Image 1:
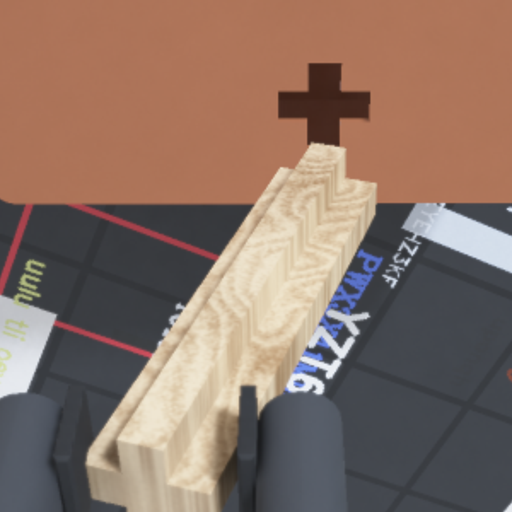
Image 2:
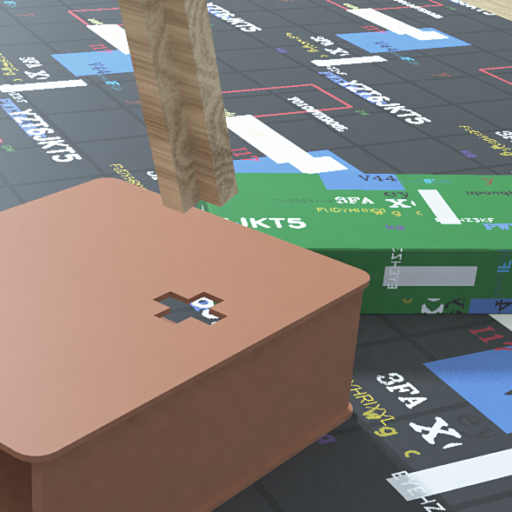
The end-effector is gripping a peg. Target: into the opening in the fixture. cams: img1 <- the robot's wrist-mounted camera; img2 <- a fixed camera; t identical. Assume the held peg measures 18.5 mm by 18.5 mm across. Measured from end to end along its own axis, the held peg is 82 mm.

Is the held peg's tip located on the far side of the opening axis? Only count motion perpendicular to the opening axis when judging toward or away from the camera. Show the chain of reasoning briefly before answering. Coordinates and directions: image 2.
Image 2: leading end at (199, 188), opening at (189, 307)
Image 1: leading end at (328, 190), opening at (324, 107)
Let g be the gap along the axis, d the offset away from image 2's camera, and s the offset to the right in image 2
s ≈ 0.8 mm
In image 2 it looks 28.1 mm out along the axis: 0.89 g + 0.45 d = 28.1
In image 1 it looks -0.3 mm across the axis (right is positive): 0.82 d + 0.57 s = -0.3
Solving: g = 32.0 mm, d = -0.9 mm
Final answer: No

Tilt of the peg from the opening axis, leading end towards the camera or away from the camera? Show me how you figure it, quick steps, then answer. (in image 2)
If it were straight, the peg would be seen about 69° from end-on
It's seen about 54° from end-on
Its tail end leans 69 - 54 = 15° towards the camera, so its leading end points away from the camera
Final answer: Away

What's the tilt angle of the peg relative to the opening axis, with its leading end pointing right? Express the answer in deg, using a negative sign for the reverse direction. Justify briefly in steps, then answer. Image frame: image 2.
Leading end at (199, 188)
30 mm back along its center line: (177, 77)
If it were straight, that would be at (205, 61)
The difference has a component of 27.0 px left
At about 4.55 px/mm, that's 27.0 / 4.55 = 5.9 mm
Its tail end leans asin(5.9 / 30) = 11° that way, so its leading end points right
Final answer: 11
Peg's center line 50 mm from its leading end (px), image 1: (232, 350)
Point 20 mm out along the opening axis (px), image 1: (327, 153)
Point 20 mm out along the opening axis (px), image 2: (193, 233)
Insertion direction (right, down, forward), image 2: [-0.05, 0.88, 0.47]
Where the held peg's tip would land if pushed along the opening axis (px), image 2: (192, 309)
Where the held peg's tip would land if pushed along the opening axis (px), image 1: (322, 112)

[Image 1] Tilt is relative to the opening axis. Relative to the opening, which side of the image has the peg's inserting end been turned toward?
Right

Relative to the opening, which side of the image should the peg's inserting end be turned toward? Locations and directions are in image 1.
Left
